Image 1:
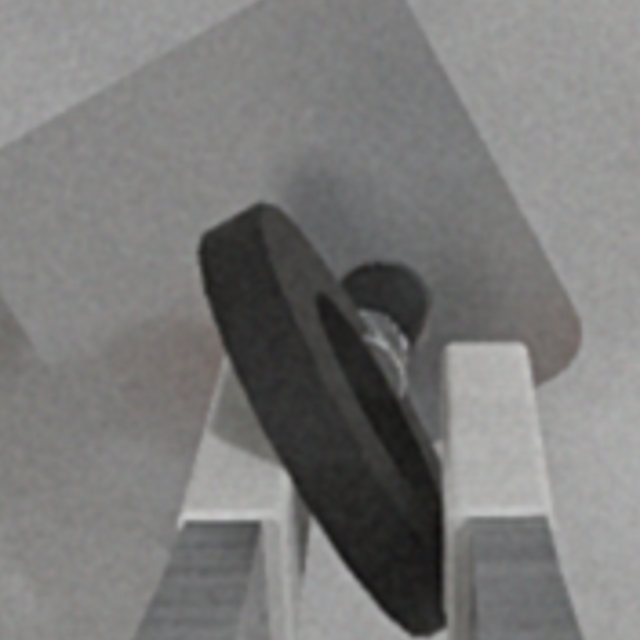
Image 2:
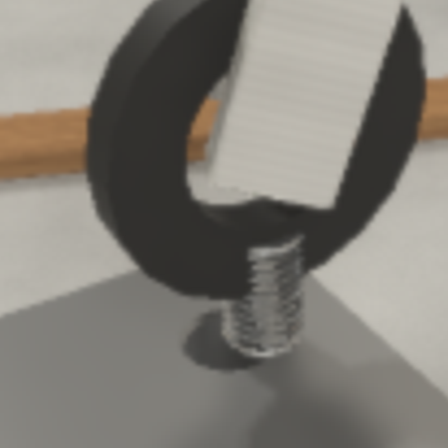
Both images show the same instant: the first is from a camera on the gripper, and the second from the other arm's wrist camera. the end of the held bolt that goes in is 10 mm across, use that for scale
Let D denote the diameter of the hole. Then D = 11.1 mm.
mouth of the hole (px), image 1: (378, 311)
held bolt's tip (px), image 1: (363, 351)
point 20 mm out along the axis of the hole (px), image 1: (371, 345)
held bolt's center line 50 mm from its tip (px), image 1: (336, 480)
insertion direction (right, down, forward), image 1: [-0.03, -0.18, 0.98]
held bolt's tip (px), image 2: (262, 333)
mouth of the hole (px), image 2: (229, 339)
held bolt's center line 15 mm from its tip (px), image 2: (262, 233)
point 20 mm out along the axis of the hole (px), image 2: (226, 205)
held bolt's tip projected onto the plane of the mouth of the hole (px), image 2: (263, 346)
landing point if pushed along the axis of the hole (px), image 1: (364, 348)
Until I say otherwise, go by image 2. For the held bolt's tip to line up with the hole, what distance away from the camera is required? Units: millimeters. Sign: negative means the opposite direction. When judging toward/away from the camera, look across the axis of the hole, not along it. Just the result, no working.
2
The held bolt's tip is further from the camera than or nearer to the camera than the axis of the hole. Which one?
nearer
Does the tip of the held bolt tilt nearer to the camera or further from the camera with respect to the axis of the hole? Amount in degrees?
0°
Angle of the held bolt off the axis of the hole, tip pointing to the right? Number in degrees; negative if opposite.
0
